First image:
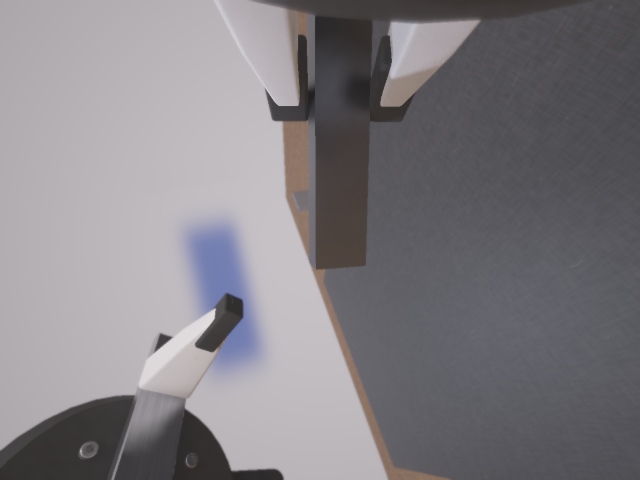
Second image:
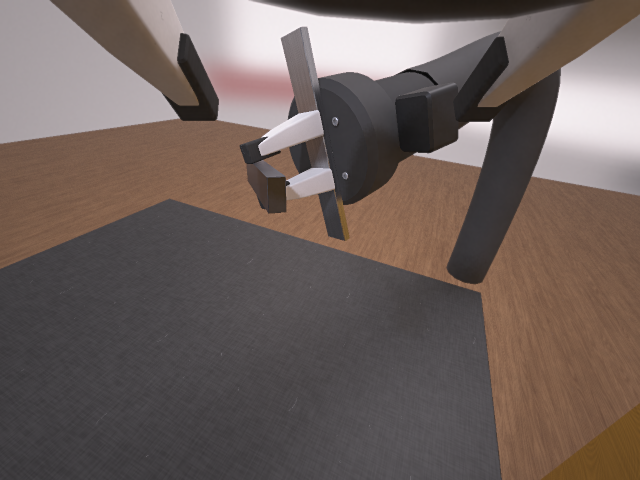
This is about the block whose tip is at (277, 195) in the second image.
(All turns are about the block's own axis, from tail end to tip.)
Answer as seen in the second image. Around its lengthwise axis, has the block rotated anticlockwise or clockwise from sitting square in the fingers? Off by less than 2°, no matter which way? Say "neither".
Clockwise
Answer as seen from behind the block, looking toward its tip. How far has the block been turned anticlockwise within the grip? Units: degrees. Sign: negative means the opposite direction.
15.0
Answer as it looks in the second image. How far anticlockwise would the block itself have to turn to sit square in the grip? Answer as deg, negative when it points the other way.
15.0
